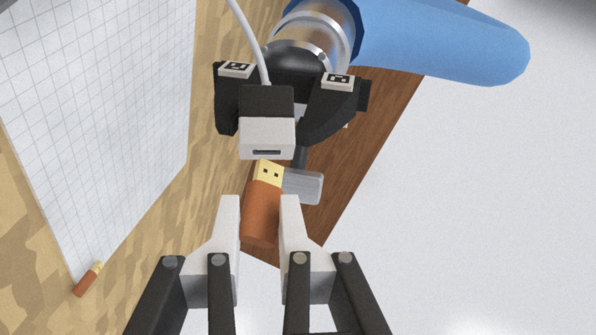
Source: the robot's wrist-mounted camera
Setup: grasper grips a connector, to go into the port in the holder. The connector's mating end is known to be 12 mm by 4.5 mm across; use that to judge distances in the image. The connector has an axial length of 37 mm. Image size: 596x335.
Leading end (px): x=270, y=163
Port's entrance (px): x=266, y=152
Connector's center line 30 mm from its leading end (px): x=259, y=226
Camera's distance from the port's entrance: 16.7 cm
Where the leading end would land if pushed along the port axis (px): x=270, y=152
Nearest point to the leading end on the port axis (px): x=266, y=164

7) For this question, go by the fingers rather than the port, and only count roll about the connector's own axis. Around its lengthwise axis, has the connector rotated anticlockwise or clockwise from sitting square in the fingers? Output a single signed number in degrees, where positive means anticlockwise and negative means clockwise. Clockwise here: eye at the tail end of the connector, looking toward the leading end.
-26

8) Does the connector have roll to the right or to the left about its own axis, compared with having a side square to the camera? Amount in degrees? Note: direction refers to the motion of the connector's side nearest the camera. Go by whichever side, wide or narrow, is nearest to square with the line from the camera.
Right, 22 degrees

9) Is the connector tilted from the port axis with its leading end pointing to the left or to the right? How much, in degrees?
Right, 9 degrees

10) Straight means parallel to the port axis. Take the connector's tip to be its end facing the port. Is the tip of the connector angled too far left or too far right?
Too far right

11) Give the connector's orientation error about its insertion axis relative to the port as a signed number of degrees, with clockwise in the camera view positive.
25°

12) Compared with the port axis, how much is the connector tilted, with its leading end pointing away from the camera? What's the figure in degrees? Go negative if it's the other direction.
10

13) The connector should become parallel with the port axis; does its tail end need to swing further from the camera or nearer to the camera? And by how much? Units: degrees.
Further, 10 degrees
